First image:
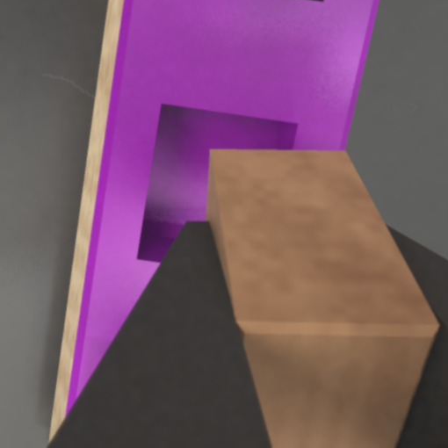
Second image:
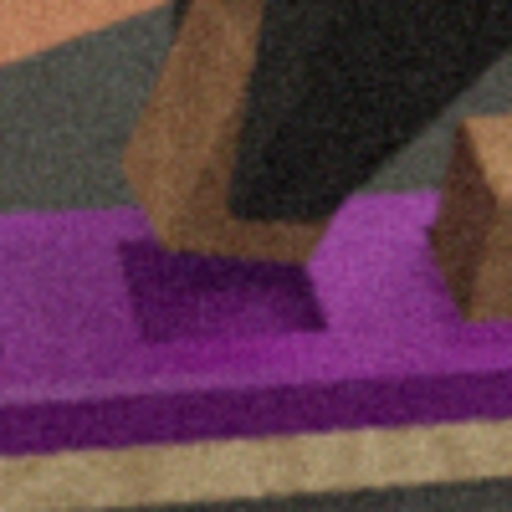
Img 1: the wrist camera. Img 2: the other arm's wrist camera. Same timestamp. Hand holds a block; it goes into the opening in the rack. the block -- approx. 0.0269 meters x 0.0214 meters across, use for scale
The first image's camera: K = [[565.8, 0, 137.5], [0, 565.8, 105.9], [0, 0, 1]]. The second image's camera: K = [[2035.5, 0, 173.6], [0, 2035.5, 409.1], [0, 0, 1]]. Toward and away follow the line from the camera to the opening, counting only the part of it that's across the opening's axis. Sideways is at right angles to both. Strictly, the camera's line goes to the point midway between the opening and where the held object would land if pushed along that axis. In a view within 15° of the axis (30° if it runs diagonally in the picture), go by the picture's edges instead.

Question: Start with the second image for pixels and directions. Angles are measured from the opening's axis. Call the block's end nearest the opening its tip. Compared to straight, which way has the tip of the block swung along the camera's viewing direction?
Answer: Toward the camera

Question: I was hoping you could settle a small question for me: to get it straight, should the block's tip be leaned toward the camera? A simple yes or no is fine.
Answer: No

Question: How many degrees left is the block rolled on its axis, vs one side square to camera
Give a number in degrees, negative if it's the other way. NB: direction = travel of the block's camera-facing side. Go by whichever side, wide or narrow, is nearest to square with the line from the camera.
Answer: -36

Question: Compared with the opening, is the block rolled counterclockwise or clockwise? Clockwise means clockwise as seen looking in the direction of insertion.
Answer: Counterclockwise

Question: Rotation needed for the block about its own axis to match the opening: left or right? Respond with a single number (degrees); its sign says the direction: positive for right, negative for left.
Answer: -8

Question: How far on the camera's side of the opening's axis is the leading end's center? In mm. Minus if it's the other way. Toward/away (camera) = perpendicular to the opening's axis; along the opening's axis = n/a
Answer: -7.8

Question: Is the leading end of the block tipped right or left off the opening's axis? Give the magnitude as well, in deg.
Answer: Left, 16°

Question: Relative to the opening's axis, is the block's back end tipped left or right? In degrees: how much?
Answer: Right, 16°
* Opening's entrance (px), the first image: [215, 193]
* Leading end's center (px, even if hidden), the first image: [267, 213]
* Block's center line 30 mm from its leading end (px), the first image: [309, 367]
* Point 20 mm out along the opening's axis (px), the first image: [231, 239]
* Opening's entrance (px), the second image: [220, 285]
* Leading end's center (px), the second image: [213, 217]
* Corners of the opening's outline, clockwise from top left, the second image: [114, 241], [294, 231], [331, 331], [141, 343]
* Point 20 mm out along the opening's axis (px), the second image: [234, 185]
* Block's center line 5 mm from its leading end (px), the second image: [225, 192]
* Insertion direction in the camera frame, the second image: [-0.09, 0.72, 0.69]
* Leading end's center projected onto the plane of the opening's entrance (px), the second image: [208, 252]
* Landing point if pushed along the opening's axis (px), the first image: [259, 198]

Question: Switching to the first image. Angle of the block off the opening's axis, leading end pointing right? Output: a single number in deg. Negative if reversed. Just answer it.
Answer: 8

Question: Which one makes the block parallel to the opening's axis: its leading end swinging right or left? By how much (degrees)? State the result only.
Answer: Left, 8°

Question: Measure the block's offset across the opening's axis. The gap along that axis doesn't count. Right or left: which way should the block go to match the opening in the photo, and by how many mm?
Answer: Left, 7.0 mm

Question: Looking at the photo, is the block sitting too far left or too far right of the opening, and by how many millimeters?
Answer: Too far right, 7.0 mm
